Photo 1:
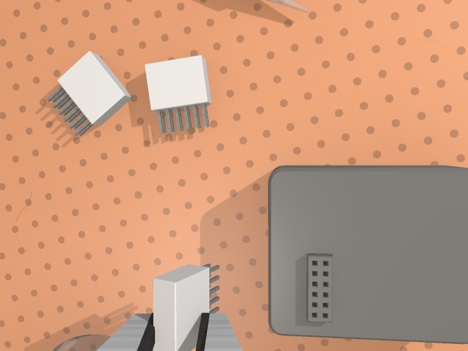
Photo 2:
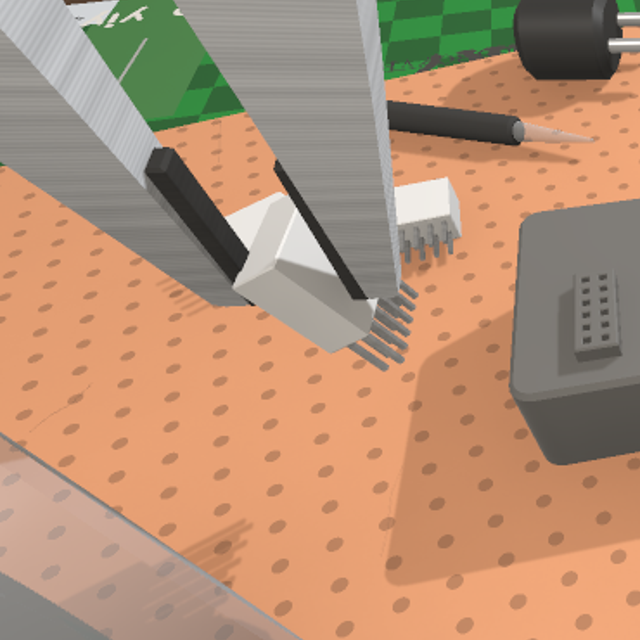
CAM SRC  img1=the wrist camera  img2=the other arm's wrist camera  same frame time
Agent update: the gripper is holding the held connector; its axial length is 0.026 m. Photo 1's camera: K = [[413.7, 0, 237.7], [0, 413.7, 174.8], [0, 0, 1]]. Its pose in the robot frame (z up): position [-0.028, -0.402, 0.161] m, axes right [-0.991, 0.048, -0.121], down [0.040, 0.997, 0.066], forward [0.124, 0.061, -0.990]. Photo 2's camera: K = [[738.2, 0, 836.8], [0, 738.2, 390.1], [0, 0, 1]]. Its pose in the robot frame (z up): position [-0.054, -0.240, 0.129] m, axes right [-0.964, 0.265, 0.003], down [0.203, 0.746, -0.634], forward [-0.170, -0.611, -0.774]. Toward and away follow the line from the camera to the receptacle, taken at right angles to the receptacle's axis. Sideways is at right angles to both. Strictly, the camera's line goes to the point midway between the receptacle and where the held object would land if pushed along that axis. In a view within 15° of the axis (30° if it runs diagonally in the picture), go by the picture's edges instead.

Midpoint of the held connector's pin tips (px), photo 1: [213, 291]
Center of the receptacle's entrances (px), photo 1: [320, 289]
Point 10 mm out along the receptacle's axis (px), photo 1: [322, 300]
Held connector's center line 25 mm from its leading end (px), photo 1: [166, 318]
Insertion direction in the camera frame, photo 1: [0.12, -0.07, 0.99]
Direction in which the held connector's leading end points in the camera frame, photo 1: [0.47, -0.04, 0.88]
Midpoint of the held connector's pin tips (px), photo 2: [401, 331]
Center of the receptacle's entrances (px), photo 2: [594, 307]
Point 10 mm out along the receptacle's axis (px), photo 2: [581, 268]
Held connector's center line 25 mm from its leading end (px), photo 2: [278, 238]
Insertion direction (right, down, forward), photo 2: [0.00, 0.63, 0.77]
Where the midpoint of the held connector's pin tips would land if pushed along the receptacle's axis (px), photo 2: [407, 339]
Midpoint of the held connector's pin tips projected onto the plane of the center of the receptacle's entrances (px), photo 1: [214, 289]
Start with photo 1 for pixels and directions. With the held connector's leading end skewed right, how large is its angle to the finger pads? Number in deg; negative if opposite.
+28
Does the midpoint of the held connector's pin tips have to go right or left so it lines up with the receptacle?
Right
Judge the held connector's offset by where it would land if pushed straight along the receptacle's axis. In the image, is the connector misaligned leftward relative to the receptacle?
Yes
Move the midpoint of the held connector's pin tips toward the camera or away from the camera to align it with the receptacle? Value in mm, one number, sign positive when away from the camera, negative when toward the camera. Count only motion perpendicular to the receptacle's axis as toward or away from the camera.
-6.5
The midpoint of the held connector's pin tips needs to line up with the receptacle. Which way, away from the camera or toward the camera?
Toward
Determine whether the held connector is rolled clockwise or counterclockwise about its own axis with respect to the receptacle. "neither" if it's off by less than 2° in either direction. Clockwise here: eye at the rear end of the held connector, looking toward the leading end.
neither
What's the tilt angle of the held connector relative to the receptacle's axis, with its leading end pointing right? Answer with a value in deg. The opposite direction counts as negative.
+21
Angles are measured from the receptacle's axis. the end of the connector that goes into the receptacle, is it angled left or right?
right
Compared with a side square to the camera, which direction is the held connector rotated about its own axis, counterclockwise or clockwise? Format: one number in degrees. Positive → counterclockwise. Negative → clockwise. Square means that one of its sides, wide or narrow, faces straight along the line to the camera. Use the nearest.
-33
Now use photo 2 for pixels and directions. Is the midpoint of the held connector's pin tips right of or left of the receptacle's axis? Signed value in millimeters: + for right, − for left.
-33.4
